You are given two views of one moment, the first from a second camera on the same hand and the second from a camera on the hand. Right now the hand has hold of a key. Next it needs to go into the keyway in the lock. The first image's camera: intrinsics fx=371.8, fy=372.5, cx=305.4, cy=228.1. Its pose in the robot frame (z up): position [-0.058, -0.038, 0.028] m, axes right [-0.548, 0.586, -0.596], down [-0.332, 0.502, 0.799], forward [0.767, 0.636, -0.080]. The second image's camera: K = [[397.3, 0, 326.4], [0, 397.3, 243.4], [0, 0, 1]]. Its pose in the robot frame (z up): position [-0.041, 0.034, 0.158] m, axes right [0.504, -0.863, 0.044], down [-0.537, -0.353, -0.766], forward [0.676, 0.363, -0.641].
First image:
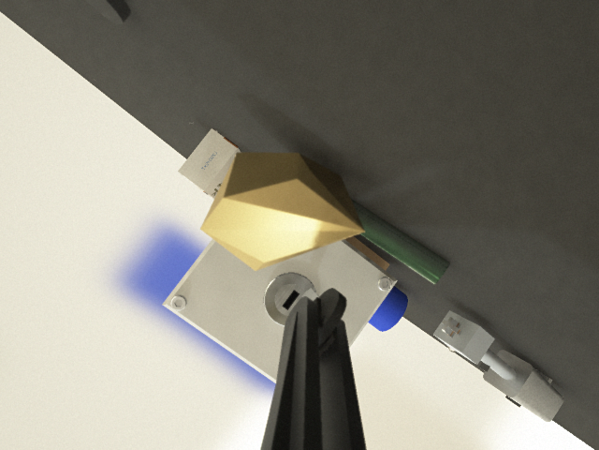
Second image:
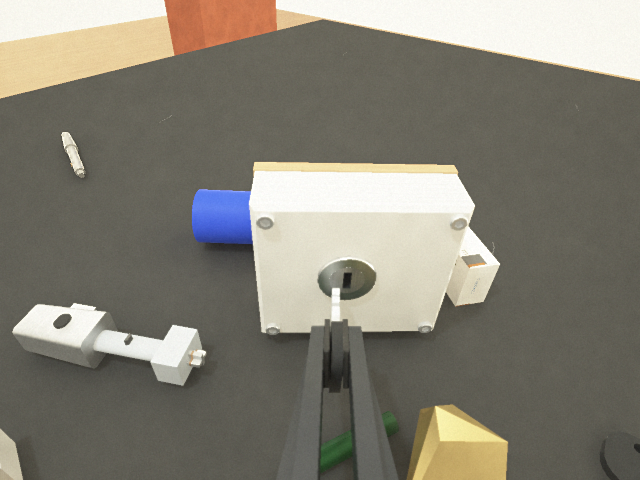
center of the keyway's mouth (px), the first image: (290, 299)
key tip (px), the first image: (306, 295)
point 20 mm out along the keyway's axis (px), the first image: (296, 309)
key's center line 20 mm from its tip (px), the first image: (315, 308)
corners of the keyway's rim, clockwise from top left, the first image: (294, 289), (299, 293), (287, 310), (281, 306)
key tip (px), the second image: (335, 290)
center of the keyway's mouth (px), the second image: (347, 280)
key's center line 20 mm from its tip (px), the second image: (335, 328)
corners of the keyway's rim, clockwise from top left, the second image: (343, 272), (352, 272), (350, 288), (342, 288)
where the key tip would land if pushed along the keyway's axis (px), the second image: (335, 290)
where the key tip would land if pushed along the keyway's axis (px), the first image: (306, 295)
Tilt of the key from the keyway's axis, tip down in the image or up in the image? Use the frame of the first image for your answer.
up
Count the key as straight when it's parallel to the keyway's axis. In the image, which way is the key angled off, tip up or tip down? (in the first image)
Tip up
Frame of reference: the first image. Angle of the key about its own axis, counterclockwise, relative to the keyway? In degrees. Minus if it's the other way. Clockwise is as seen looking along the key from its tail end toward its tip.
-1
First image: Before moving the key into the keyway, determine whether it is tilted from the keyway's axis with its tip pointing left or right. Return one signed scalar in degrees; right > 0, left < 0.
-2
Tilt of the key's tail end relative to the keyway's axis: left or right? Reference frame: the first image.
right
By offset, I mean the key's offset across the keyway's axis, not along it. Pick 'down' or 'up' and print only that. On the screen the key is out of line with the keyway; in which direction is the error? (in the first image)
up
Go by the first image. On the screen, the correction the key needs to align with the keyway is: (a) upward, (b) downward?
(b) downward
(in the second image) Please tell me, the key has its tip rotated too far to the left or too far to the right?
Too far to the right.
